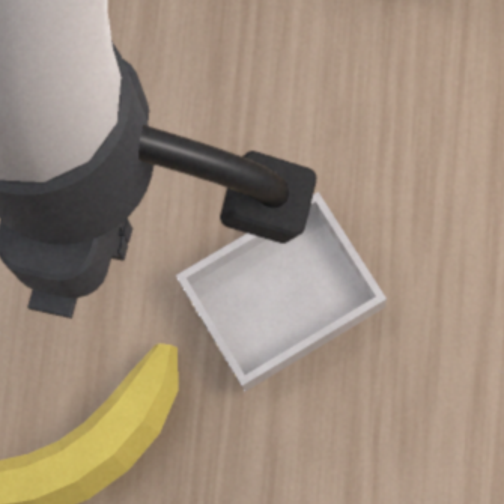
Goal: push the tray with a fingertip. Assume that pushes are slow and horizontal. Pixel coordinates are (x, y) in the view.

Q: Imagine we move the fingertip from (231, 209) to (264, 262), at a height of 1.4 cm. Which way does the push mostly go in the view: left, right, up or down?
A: down

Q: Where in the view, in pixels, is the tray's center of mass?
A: (281, 292)

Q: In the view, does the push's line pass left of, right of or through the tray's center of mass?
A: Through it

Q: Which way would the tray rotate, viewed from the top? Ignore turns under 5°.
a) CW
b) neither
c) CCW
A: b
